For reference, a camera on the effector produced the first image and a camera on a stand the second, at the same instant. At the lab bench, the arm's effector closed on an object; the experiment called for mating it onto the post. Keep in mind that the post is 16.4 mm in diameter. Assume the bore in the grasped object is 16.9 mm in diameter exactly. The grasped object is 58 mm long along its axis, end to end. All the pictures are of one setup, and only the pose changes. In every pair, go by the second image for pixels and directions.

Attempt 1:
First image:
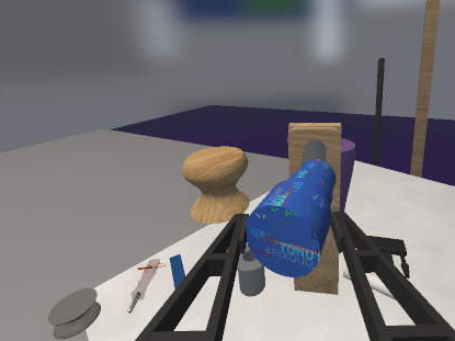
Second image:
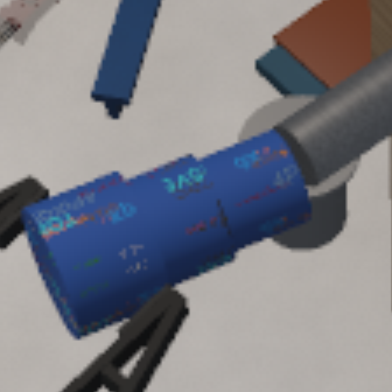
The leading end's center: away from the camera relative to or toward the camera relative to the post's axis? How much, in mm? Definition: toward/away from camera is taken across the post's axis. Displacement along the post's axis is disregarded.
0 mm
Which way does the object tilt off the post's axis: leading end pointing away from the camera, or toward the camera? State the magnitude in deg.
Toward, 6 degrees
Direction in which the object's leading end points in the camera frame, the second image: [0.89, -0.38, 0.26]

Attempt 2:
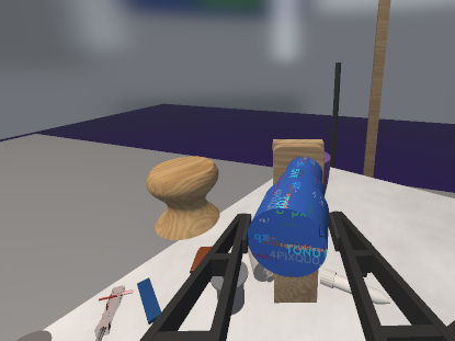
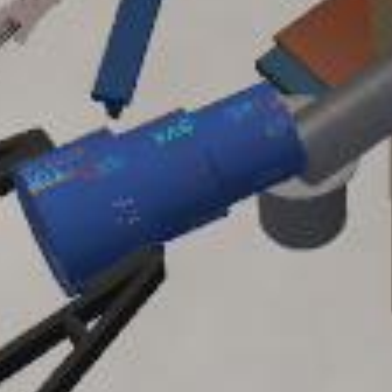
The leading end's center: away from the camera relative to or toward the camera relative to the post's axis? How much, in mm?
Toward, 12 mm
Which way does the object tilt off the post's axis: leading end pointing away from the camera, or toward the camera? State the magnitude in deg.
Toward, 7 degrees
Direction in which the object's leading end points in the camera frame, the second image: [0.88, -0.40, 0.25]
